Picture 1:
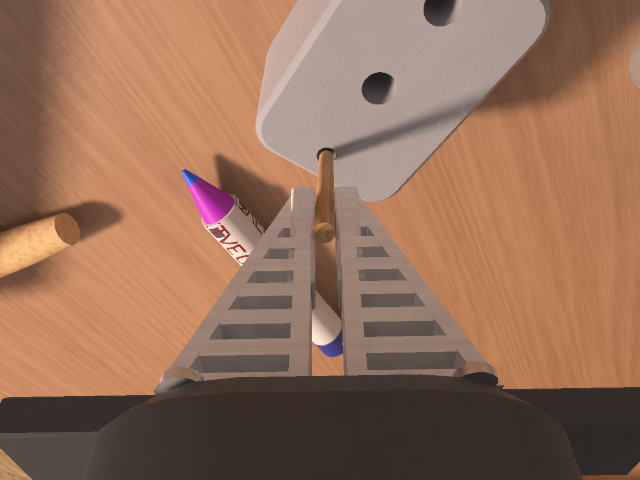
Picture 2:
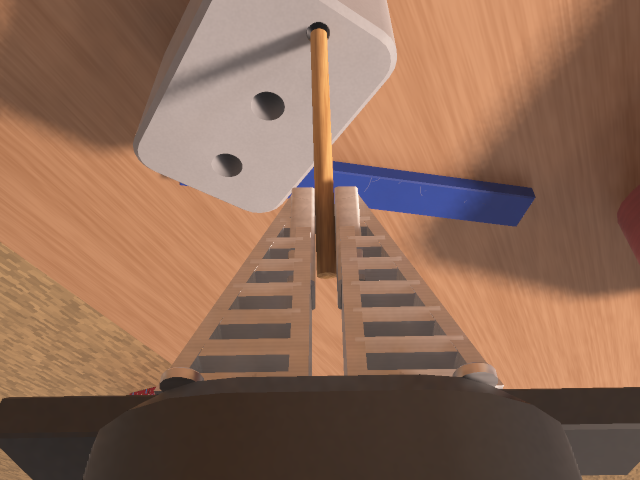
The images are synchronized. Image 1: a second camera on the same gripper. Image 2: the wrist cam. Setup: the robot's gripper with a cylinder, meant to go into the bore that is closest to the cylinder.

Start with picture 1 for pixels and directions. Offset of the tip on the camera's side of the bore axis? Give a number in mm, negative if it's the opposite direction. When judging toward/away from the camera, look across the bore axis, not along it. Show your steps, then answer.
Picture 1: tip at [326, 157], bore at [326, 155]
Picture 2: tip at [318, 34], bore at [318, 33]
Let g be the gap along the axis, d the offset away from picture 1's camera, and s the offset to the right in picture 1
s ≈ -0.1 mm
In picture 1 it looks 0.5 mm out along the axis: 0.54 g + 0.84 d = 0.5
In picture 2 it looks 0.4 mm out along the axis: 0.46 g - 0.89 d + 0.02 s = 0.4
Solving: g = 0.9 mm, d = 0.0 mm
Answer: 0.0
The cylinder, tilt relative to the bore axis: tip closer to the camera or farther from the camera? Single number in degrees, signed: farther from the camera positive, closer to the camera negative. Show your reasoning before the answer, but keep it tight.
Tip at [326, 157]
50 mm back along its center line: [324, 212]
If it were straight, that would be at [329, 281]
The difference has a component of 58.9 px closer to the camera
At about 3.45 px/mm, that's 58.9 / 3.45 = 17.1 mm
Its rear end leans asin(17.1 / 50) = 20° that way, so its tip points farther from the camera
Answer: +20
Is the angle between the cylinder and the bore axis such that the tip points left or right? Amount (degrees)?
Right, 1°
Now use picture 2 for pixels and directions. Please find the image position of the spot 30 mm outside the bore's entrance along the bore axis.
[318, 104]
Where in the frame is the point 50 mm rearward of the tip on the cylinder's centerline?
[325, 223]
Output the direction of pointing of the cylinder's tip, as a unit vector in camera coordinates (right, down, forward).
[-0.03, -0.93, 0.37]
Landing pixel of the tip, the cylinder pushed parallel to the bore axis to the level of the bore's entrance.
[318, 33]
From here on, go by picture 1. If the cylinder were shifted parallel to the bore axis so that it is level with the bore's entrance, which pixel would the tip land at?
[326, 155]
